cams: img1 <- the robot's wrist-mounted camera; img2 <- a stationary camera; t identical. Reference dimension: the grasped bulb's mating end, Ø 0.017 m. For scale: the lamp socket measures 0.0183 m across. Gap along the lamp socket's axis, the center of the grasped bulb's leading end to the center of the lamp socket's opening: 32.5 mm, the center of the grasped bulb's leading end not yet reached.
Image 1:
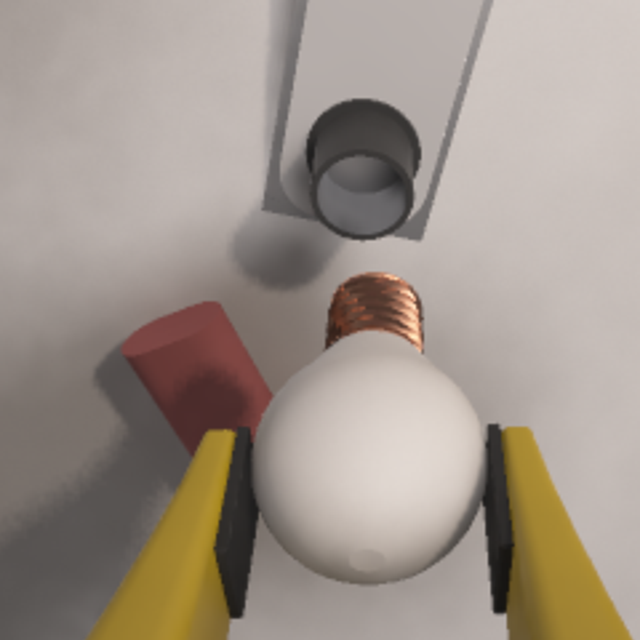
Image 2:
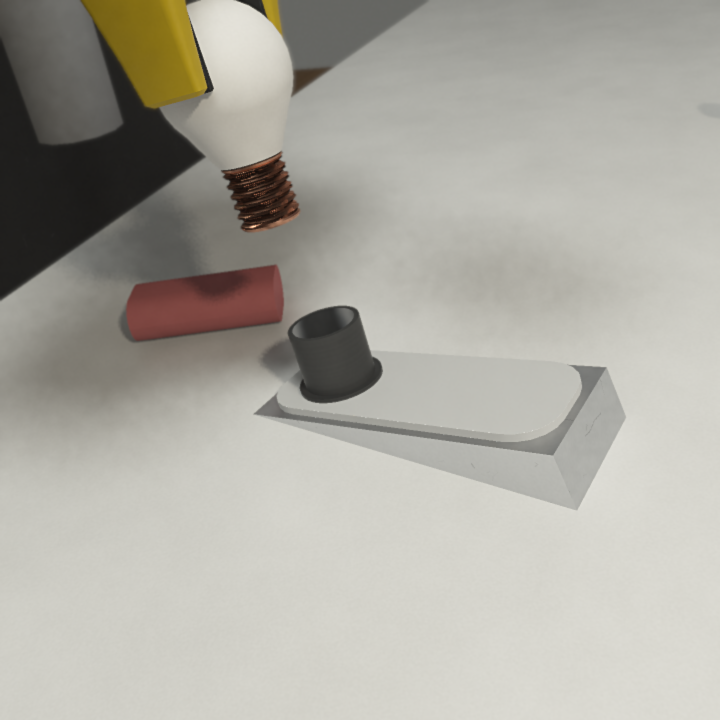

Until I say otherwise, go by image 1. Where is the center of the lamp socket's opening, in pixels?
(362, 196)

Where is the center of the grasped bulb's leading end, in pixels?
(375, 307)

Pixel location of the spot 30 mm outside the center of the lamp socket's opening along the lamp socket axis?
(359, 282)

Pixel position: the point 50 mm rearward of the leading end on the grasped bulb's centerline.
(368, 531)

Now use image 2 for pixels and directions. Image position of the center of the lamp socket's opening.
(323, 322)

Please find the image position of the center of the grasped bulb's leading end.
(271, 221)

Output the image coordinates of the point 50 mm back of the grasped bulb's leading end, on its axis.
(204, 23)

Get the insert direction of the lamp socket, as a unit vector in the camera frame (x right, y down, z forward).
[0.26, 0.86, 0.44]

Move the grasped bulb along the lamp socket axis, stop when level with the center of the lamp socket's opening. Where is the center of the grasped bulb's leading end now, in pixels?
(307, 328)

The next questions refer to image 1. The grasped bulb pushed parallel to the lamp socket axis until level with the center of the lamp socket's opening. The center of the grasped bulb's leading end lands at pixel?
(376, 212)

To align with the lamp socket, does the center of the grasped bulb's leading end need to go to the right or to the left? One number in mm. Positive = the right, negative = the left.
-3.0

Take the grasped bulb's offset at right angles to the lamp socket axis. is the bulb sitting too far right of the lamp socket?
yes
